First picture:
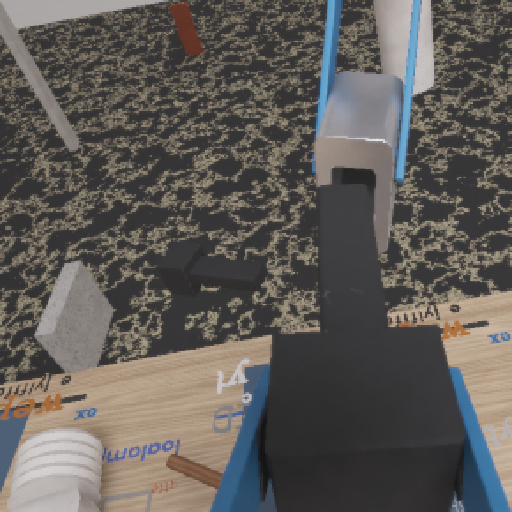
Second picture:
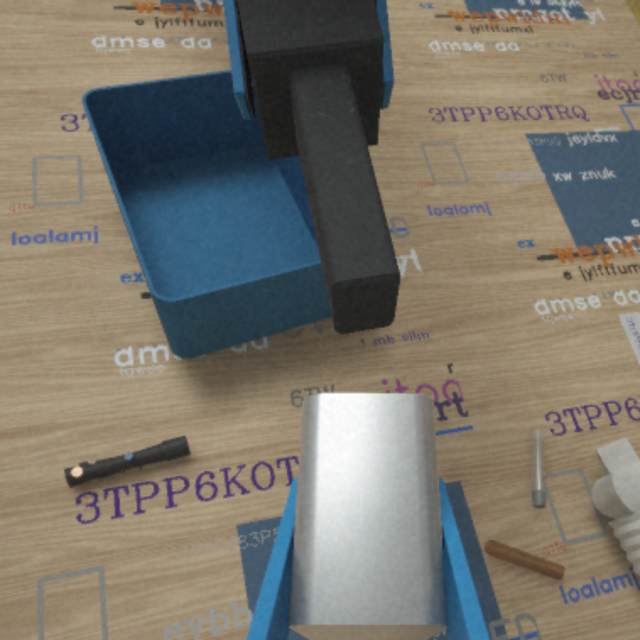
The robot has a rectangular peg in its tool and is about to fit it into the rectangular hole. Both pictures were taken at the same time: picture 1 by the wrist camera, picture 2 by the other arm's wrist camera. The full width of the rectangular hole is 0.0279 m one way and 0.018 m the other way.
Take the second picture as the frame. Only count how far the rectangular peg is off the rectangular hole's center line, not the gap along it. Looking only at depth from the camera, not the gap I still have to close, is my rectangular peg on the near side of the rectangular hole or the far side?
It's on the near side.

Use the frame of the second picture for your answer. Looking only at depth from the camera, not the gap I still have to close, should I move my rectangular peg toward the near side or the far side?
Toward the far side.

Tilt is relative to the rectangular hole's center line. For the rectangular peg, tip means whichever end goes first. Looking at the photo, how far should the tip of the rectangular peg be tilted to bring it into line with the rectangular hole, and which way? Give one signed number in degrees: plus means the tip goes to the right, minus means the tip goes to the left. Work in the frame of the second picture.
-11.4°

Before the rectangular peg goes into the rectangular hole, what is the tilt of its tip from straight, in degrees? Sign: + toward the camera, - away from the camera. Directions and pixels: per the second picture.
-7.8°

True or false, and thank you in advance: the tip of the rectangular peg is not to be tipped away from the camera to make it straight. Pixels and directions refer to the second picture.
True

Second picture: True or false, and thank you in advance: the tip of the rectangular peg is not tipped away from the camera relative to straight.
False

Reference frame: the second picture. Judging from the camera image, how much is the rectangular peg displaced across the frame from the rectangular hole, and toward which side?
0.8 mm toward the left
